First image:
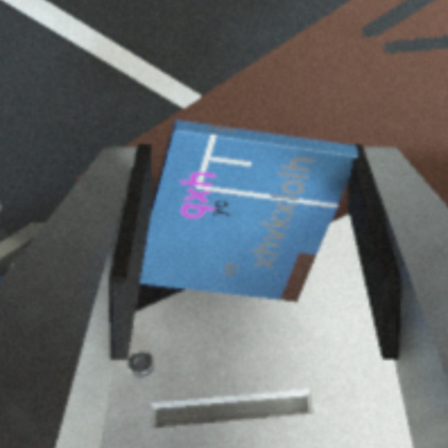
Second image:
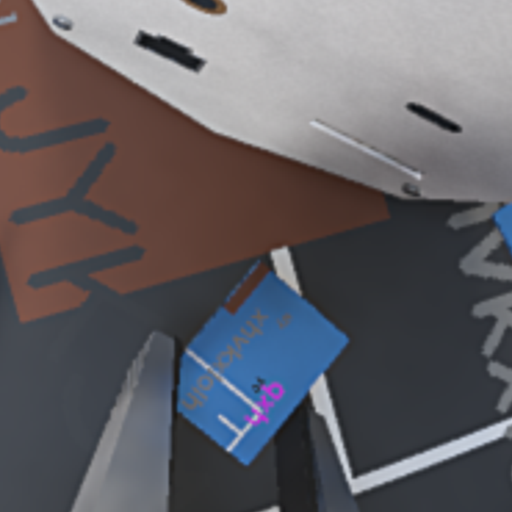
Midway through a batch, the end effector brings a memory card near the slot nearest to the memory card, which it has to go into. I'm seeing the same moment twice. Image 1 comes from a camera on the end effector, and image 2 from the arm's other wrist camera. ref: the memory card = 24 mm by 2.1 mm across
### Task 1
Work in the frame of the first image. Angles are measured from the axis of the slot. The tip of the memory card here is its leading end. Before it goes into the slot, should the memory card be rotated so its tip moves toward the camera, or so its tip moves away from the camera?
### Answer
It should be rotated so its tip moves away from the camera.

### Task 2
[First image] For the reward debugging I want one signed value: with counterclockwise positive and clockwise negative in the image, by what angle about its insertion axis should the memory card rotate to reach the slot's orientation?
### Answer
3°

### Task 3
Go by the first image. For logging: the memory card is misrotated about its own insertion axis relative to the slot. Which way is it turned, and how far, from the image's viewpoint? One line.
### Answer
clockwise 3 degrees

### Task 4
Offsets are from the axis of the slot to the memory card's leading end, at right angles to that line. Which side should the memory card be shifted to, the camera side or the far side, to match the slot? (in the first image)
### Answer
The camera side, 3.4 mm.

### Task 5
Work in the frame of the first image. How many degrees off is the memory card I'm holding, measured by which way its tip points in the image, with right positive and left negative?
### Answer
-17°

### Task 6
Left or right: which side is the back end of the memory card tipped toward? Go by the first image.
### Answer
Right
